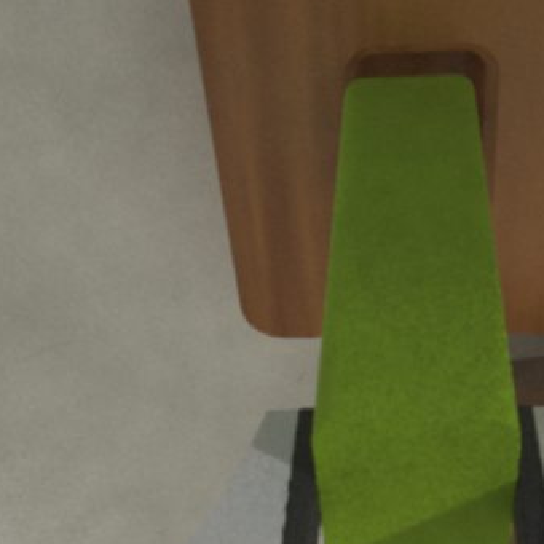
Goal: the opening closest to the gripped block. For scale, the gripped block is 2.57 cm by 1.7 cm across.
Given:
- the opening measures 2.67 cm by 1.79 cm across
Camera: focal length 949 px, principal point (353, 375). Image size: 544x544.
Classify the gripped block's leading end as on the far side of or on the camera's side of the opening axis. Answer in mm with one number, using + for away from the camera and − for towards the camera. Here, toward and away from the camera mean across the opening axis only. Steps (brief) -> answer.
Tip at (410, 165), opening at (421, 146)
Gap along the axis ≈ 7.0 mm
Pushed straight in, it lands at (409, 140)
Its miss has a component of 6.6 px towards the camera
Scale that way ≈ 6.31 px/mm
Offset = 6.6 / 6.31 = 1.0 mm
Answer: -1.0
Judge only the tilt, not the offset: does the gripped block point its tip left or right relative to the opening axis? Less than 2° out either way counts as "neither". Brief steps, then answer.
Tip at (410, 165)
50 mm back along its center line: (414, 419)
If it were straight, that would be at (413, 420)
The difference has a component of 1.5 px right
At about 10.15 px/mm, that's 1.5 / 10.15 = 0.1 mm
Its back end leans asin(0.1 / 50) = 0° that way
Answer: neither
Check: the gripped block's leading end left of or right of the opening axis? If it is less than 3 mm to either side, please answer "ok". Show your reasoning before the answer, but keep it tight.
Tip at (410, 165), opening at (421, 146)
Gap along the axis ≈ 7.0 mm
Pushed straight in, it lands at (409, 140)
Its miss has a component of 11.1 px left
Scale that way ≈ 6.98 px/mm
Offset = 11.1 / 6.98 = 1.6 mm
Answer: ok
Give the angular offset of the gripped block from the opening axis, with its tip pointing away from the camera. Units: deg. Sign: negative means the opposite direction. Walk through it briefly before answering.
Tip at (410, 165)
50 mm back along its center line: (414, 419)
If it were straight, that would be at (413, 420)
The difference has a component of 1.0 px towards the camera
At about 7.21 px/mm, that's 1.0 / 7.21 = 0.1 mm
Its back end leans asin(0.1 / 50) = 0° that way
Answer: 0
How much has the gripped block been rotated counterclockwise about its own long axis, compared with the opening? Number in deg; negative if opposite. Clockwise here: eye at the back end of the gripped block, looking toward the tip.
0
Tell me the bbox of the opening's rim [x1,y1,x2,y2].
[354, 54, 487, 226]
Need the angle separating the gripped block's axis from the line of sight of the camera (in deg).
29
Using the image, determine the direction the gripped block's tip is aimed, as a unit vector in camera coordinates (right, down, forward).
[0.04, -0.67, 0.74]
